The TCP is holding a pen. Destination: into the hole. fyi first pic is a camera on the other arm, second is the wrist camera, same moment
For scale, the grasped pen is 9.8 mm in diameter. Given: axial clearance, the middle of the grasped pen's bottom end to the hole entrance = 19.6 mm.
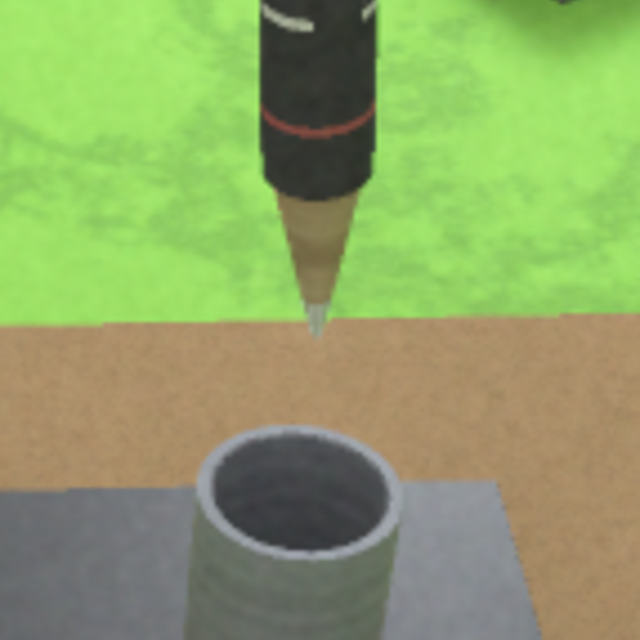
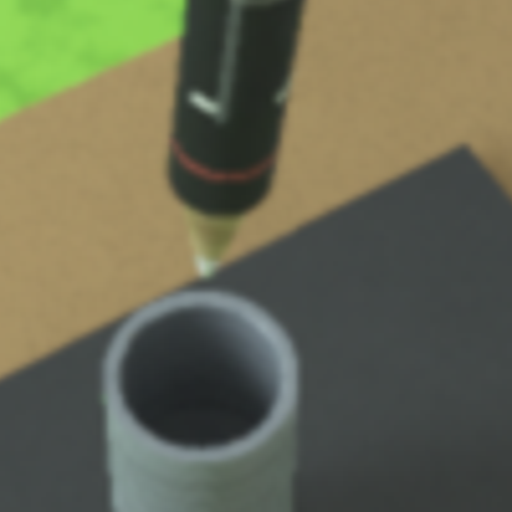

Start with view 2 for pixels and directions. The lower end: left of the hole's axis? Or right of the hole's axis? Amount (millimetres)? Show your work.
Lower end at (206, 271), hole at (201, 374)
Gap along the axis ≈ 19.6 mm
Pushed straight in, it lands at (207, 374)
Its miss has a component of 6.1 px right
Scale that way ≈ 9.72 px/mm
Offset = 6.1 / 9.72 = 0.6 mm
Answer: right, 0.6 mm
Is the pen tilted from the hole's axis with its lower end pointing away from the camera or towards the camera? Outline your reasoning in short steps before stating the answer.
If it were straight, the pen would be seen about 32° from end-on
It's seen about 29° from end-on
Its upper end leans 32 - 29 = 3° towards the camera, so its lower end points away from the camera
Answer: away
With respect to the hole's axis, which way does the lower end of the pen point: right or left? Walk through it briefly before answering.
Lower end at (206, 271)
30 mm back along its center line: (229, 105)
If it were straight, that would be at (204, 86)
The difference has a component of 24.5 px right
At about 11.56 px/mm, that's 24.5 / 11.56 = 2.1 mm
Its upper end leans asin(2.1 / 30) = 4° that way, so its lower end points left
Answer: left
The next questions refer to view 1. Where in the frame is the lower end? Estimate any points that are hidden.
(316, 334)
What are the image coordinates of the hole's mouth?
(299, 490)
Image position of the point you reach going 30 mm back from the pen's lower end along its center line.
(318, 60)
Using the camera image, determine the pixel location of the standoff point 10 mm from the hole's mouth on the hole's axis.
(309, 411)
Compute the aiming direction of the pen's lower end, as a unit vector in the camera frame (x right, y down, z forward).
[0.10, 0.73, 0.68]
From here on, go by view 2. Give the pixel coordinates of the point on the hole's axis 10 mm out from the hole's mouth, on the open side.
(200, 323)
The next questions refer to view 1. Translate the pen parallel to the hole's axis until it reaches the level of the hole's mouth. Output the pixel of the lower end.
(297, 494)
